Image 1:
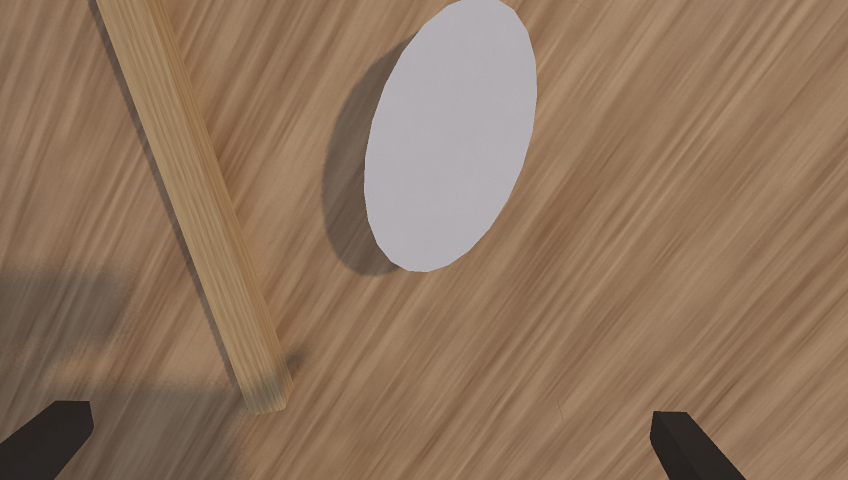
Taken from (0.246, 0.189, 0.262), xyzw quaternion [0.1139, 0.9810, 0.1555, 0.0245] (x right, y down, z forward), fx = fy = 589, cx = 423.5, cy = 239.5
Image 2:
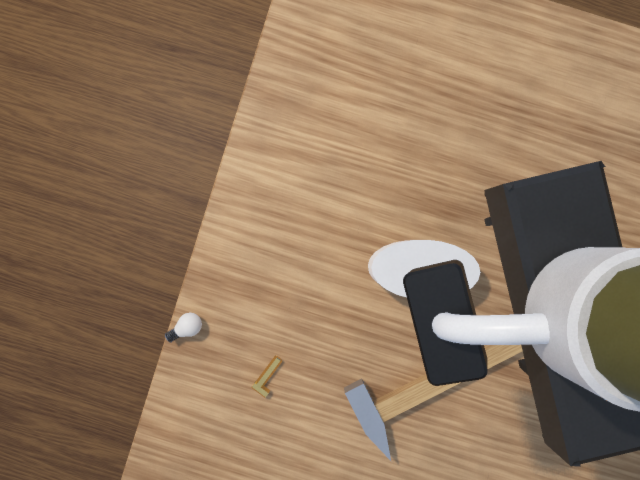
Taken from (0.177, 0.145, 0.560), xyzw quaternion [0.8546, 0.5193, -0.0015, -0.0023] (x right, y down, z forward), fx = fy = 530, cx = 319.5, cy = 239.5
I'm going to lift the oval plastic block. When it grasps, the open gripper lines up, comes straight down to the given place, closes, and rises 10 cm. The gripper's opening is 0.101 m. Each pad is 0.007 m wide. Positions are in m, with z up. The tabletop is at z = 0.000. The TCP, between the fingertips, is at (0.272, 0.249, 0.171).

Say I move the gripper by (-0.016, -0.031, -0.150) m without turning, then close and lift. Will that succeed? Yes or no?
Yes

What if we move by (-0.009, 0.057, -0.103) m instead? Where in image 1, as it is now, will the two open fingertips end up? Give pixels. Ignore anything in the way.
(326, 374) and (596, 378)

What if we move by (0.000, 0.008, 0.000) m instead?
(109, 451) and (656, 461)

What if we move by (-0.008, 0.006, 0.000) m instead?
(144, 434) and (697, 445)

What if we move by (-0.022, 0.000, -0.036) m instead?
(264, 305) and (692, 312)
